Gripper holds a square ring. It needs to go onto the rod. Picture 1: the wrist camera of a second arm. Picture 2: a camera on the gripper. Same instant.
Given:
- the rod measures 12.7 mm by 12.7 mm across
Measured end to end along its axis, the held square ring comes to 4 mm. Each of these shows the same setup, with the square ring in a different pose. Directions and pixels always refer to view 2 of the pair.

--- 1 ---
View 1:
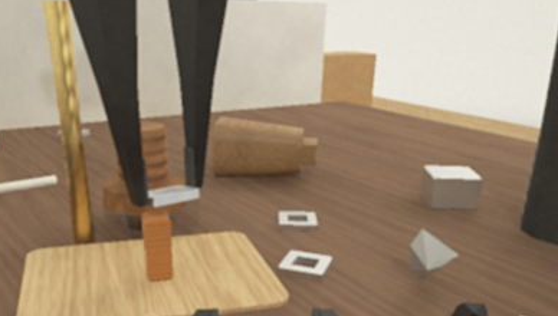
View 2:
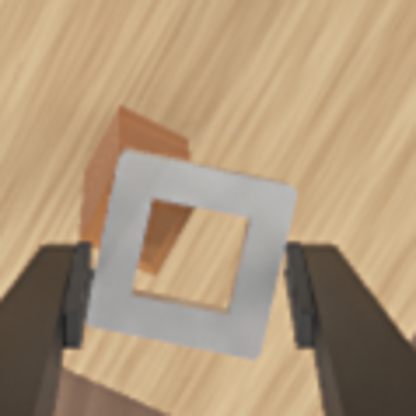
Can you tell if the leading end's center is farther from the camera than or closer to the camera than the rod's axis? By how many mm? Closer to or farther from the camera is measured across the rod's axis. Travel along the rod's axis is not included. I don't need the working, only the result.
1.7 mm farther

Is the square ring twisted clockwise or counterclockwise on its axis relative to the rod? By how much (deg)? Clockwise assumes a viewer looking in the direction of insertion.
15° counterclockwise

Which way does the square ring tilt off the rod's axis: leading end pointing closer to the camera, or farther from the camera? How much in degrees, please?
11° farther

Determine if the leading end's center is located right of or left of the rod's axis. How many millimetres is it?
7.1 mm right

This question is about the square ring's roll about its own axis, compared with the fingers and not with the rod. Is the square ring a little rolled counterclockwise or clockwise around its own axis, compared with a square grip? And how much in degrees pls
12° clockwise

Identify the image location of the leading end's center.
(189, 250)

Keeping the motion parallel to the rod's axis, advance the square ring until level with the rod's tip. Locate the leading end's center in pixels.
(187, 235)

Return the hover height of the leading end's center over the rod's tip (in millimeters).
5.6

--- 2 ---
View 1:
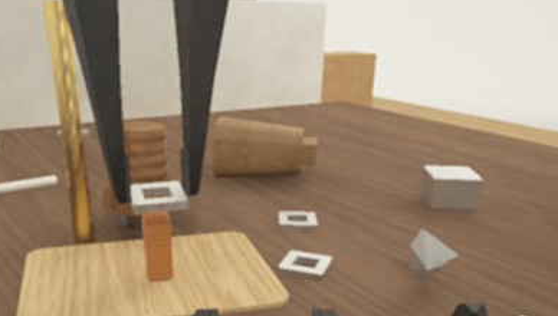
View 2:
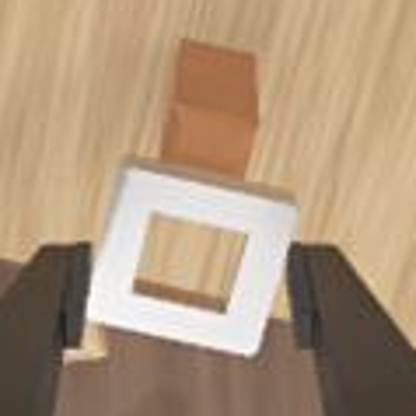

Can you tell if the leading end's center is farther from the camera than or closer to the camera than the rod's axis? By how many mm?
9.5 mm farther

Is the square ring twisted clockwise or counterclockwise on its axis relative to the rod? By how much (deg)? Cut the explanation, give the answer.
0°

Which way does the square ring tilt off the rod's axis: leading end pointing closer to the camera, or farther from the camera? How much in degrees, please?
4° closer

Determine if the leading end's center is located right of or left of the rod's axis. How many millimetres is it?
1.5 mm left

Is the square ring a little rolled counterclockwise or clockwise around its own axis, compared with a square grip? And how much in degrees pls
13° clockwise

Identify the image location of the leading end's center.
(190, 247)

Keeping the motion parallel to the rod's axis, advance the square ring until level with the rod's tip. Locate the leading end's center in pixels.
(192, 218)

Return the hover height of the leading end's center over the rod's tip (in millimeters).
9.3

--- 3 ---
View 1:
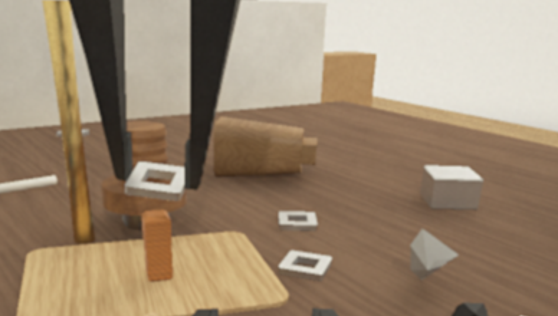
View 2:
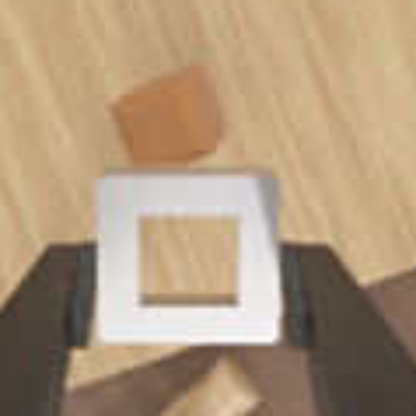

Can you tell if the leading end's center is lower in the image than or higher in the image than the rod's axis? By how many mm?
13.9 mm lower

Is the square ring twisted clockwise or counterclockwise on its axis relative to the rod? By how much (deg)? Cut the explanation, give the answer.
22° clockwise

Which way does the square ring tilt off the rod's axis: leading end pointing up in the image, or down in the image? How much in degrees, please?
11° up

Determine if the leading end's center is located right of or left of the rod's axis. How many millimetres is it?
6.0 mm right

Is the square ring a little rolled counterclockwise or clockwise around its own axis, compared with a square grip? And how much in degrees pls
0°

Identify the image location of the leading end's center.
(188, 248)

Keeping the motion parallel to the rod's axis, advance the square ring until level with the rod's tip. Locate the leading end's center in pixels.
(199, 222)

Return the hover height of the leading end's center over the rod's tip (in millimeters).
18.7

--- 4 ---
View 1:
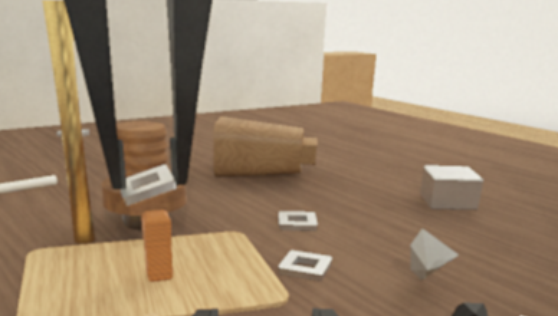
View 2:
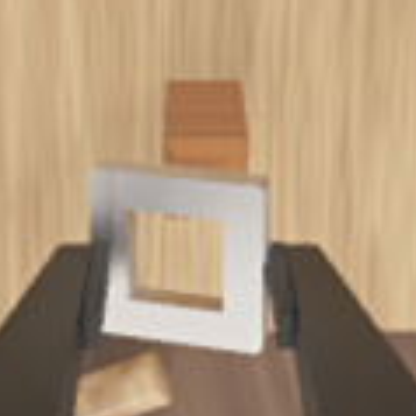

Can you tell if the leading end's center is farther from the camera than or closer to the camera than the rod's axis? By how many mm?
4.2 mm farther

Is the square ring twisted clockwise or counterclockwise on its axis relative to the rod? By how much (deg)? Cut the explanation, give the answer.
0°

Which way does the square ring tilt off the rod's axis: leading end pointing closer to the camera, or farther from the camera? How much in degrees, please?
2° closer

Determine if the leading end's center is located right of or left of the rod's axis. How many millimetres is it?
3.2 mm left

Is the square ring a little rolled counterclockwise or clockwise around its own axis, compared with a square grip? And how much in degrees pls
0°

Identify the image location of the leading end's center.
(184, 248)

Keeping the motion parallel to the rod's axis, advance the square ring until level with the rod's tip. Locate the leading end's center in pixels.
(184, 211)

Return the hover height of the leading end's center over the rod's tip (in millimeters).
14.1
